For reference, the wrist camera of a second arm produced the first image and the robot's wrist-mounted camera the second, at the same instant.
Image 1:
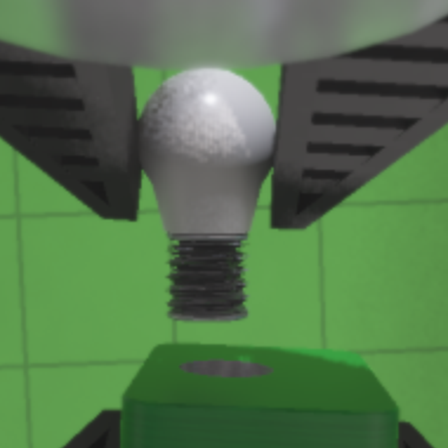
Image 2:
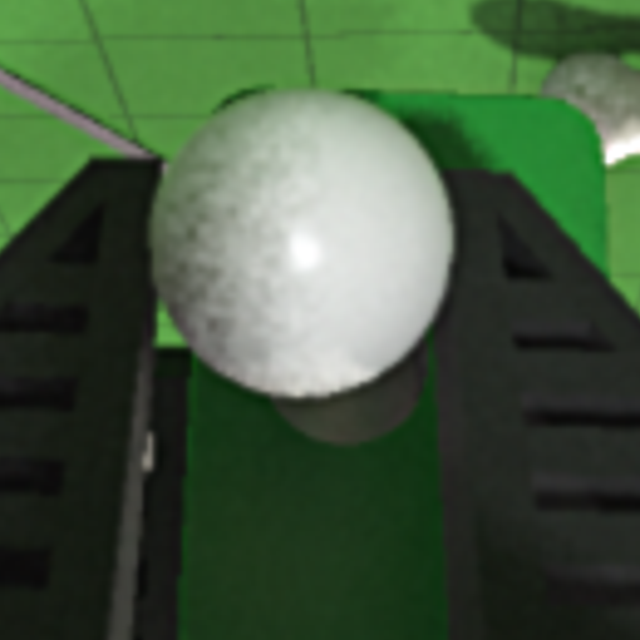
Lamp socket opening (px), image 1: (226, 368)
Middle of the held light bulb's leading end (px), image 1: (207, 317)
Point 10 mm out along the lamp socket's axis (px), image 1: (229, 297)
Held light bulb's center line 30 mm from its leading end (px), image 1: (206, 100)
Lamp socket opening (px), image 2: (344, 356)
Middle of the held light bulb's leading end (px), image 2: (309, 320)
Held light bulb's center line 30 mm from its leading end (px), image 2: (298, 217)
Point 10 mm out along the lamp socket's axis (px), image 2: (349, 329)
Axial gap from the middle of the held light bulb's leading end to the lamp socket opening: 6.9 mm
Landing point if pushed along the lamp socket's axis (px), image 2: (307, 339)
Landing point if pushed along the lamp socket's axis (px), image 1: (205, 365)

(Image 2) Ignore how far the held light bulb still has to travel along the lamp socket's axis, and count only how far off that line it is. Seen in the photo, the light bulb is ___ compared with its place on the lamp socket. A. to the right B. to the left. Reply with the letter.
B

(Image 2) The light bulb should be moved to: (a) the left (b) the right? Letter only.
b

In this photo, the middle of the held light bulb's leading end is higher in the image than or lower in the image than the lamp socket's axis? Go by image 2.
Higher

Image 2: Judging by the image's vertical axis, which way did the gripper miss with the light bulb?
Up

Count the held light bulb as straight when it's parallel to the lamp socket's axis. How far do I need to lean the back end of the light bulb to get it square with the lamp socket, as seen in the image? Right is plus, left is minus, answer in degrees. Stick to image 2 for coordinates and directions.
2.5°

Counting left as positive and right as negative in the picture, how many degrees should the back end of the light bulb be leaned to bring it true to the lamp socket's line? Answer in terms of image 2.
-2.5°

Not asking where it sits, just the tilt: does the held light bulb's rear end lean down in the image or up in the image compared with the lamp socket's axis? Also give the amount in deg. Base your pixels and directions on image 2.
Down, 0.4°

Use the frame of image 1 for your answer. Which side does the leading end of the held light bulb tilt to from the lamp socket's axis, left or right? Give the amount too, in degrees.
Right, 2.5°
